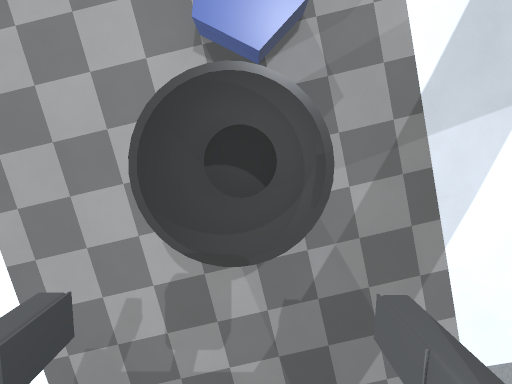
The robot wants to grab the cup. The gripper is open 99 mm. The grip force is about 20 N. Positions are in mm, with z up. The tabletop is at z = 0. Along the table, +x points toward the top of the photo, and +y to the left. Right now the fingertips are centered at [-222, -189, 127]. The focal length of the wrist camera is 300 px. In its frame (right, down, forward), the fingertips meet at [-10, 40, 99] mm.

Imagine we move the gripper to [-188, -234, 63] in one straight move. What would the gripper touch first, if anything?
The cup

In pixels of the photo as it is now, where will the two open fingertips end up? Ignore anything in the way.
[226, 188] and [413, 191]

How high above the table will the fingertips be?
63 mm

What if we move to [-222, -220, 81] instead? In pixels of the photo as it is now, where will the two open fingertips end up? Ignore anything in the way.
[195, 262] and [401, 264]

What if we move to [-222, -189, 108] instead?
[101, 289] and [356, 290]

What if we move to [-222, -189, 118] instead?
[87, 300] and [365, 302]
